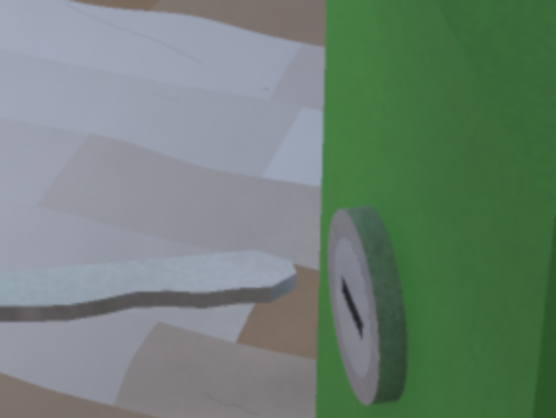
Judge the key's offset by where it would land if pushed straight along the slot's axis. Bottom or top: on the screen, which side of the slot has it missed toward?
top

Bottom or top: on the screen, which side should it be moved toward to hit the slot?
bottom

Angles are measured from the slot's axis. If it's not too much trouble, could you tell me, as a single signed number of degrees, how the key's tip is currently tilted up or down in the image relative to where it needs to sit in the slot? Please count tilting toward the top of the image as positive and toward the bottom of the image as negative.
-3°

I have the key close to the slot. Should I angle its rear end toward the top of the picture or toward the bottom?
Bottom

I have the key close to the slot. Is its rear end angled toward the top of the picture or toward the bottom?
Top

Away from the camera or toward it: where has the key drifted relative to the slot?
Away from it

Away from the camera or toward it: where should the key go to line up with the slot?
Toward it

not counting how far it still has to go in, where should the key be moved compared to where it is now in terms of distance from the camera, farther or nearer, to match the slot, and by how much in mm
nearer, 9 mm
